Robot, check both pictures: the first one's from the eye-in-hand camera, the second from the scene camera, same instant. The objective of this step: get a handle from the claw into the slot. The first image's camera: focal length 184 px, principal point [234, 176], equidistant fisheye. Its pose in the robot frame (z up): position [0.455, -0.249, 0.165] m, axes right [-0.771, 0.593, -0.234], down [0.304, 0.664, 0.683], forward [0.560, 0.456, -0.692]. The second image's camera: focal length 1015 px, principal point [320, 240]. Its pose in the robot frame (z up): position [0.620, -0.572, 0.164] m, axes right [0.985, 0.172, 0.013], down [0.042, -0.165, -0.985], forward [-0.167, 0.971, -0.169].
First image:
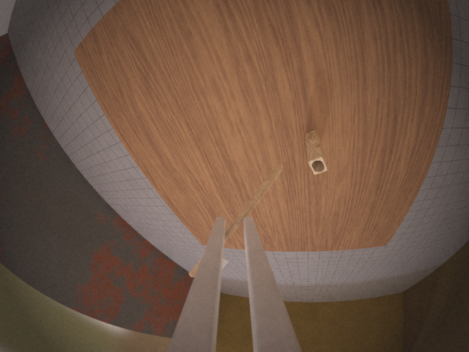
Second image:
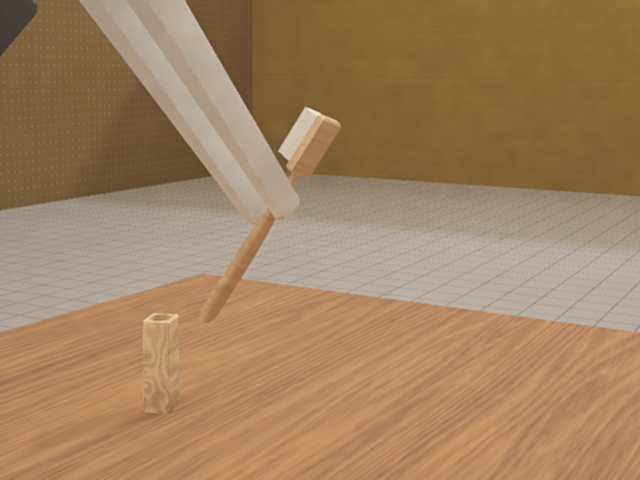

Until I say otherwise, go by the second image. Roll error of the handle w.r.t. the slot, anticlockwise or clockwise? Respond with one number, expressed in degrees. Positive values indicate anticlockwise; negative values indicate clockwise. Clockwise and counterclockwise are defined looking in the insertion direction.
-37

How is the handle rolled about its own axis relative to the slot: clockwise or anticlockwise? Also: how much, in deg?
clockwise, 37°

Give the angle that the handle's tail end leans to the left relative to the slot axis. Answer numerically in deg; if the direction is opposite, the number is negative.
-30

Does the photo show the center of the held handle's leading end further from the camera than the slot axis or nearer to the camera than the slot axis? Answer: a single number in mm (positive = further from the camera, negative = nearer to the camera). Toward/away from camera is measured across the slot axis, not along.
-23.1

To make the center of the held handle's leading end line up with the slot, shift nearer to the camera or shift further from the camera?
further

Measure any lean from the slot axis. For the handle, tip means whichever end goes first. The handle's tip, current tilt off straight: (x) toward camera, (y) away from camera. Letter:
y

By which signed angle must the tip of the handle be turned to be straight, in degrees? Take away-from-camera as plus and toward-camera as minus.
-12°

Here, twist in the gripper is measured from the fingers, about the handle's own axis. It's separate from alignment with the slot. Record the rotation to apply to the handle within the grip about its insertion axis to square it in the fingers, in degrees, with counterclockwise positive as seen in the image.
-11°

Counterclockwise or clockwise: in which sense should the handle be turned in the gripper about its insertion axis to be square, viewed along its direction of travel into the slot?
Clockwise
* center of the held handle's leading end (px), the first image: [281, 165]
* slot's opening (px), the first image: [318, 166]
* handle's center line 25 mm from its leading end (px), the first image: [262, 190]
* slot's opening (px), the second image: [160, 317]
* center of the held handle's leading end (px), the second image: [204, 320]
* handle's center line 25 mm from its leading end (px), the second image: [234, 273]
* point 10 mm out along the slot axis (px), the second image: [160, 295]
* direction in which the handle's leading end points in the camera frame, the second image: [-0.53, 0.81, 0.25]
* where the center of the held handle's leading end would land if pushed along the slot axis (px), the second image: [204, 330]
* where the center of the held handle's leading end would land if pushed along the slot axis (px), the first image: [281, 162]

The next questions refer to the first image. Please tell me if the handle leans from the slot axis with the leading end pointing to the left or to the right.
right

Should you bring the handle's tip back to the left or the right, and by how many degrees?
The left, 30°
